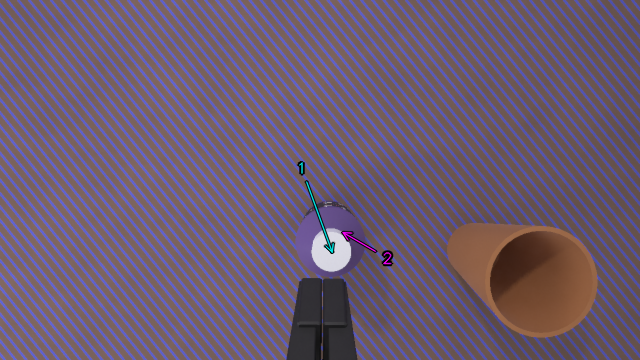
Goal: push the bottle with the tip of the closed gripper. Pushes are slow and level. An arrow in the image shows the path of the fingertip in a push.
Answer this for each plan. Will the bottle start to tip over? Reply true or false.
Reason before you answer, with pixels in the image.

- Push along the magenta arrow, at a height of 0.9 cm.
Center of mass: (329, 235)
Path: (375, 251) to (343, 232)
The push is 0.9 cm up, and the edge of the base is 2.8 cm past the center of mass.
Tipping takes table friction over about 3.1, and most tables have less.
Answer: false
